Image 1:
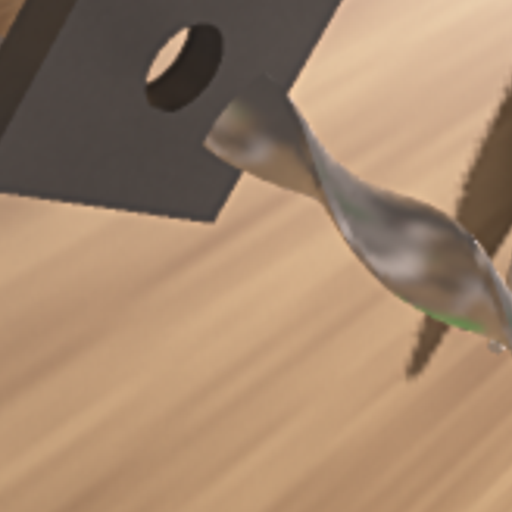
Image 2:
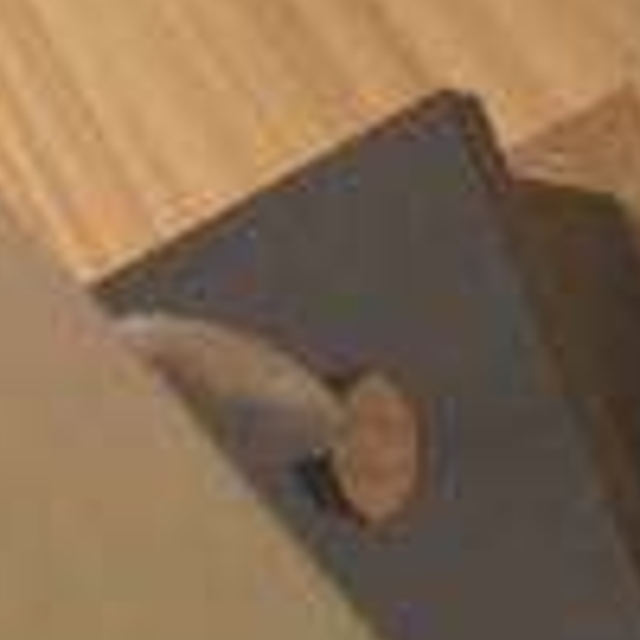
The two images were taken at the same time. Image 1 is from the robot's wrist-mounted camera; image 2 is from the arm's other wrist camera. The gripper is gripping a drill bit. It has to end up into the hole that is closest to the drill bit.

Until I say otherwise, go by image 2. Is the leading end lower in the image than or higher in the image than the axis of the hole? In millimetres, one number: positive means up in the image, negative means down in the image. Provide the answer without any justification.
0.8
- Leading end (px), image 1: (236,109)
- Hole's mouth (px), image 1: (185,68)
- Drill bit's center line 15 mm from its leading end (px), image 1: (384,225)
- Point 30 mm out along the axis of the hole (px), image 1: (472,282)
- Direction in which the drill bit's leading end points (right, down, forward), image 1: [-0.78, -0.60, 0.17]
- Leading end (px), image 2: (296,428)
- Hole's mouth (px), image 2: (352,446)
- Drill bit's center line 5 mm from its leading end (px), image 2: (239,410)
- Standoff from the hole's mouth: 5.3 mm
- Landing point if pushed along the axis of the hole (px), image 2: (353,431)
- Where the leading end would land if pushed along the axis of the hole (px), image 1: (187,73)
